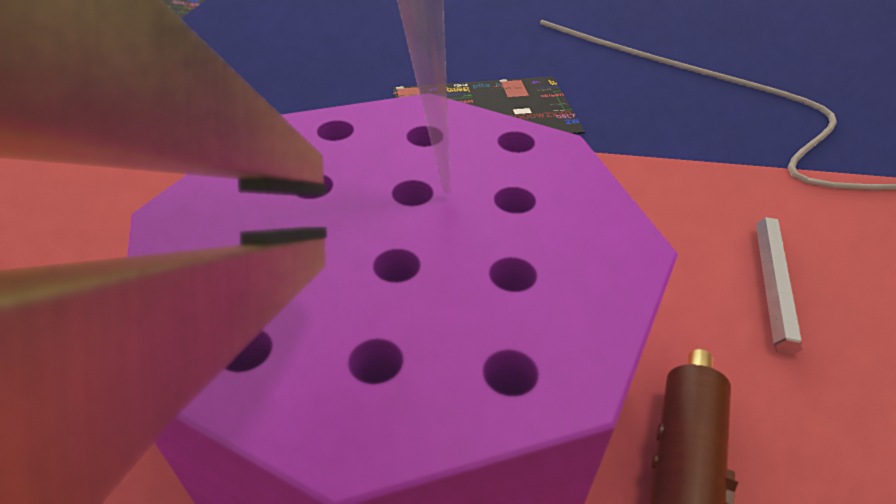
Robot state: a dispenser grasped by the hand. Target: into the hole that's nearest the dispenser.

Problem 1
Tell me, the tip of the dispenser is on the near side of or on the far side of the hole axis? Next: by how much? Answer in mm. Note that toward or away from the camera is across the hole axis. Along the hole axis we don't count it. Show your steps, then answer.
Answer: Tip at [447, 191], hole at [412, 192]
Gap along the axis ≈ 2.2 mm
Pushed straight in, it lands at [446, 198]
Its miss has a component of 5.6 px to the near side
Scale that way ≈ 2.39 px/mm
Offset = 5.6 / 2.39 = 2.3 mm
=> Near side, 2.3 mm

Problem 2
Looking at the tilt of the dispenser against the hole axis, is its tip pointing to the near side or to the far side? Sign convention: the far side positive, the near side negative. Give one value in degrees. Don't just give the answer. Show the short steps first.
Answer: If it were straight, the dispenser would be seen about 52° from end-on
It's seen about 55° from end-on
Its top leans 55 - 52 = 3° to the far side, so its tip points to the near side
=> -3

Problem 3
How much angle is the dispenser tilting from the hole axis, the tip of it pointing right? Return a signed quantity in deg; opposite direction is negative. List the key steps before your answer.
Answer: Tip at [447, 191]
30 mm back along its center line: [432, 83]
If it were straight, that would be at [448, 86]
The difference has a component of 16.1 px left
At about 4.41 px/mm, that's 16.1 / 4.41 = 3.7 mm
Its top leans asin(3.7 / 30) = 7° that way, so its tip points right
=> 7

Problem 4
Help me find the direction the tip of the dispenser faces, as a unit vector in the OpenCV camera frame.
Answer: [0.11, 0.75, 0.65]
